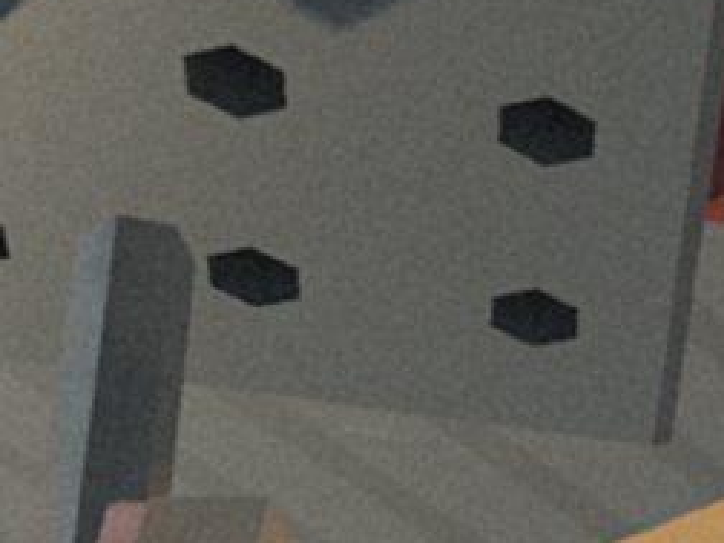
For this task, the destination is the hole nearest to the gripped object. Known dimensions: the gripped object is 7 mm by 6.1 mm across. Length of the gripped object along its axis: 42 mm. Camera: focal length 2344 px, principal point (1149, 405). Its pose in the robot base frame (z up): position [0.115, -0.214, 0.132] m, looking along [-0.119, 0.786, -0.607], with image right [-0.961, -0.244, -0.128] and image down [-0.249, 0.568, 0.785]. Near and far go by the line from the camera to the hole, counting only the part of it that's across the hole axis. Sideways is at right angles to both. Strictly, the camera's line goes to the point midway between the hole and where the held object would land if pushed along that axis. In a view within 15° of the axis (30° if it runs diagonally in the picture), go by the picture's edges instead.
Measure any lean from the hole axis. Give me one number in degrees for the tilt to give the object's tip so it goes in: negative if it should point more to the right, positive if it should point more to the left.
-7.8°
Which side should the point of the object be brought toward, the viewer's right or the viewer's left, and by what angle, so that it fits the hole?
The viewer's right, 7.8°
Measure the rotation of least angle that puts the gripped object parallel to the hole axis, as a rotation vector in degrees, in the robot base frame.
[0, 8, 0]
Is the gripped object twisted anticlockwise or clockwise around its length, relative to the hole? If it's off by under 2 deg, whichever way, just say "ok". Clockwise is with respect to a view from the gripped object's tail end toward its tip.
anticlockwise
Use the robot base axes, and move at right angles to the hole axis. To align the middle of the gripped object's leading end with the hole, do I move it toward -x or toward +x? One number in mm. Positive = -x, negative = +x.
3.3
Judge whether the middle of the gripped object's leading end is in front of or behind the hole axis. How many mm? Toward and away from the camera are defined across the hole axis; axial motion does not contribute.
3.2 mm behind
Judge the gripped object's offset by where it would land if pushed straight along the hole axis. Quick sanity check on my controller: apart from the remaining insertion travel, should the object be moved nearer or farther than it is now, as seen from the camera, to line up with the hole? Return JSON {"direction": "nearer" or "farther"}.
{"direction": "nearer"}
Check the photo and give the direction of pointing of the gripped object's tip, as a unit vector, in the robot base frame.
[0.27, 0.00, -0.96]
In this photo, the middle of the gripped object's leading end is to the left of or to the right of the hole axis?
left
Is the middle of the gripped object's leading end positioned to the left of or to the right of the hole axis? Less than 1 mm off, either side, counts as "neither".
left
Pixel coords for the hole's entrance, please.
(235, 82)
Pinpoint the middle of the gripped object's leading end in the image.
(137, 244)
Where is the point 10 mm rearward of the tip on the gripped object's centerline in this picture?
(121, 375)
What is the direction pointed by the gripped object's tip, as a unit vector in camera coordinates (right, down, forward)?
[-0.14, -0.82, 0.55]
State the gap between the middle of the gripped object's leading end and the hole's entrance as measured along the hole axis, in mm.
12.4
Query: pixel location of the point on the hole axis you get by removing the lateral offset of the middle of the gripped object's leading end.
(190, 228)
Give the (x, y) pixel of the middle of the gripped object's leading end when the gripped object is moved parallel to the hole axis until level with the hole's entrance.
(184, 99)
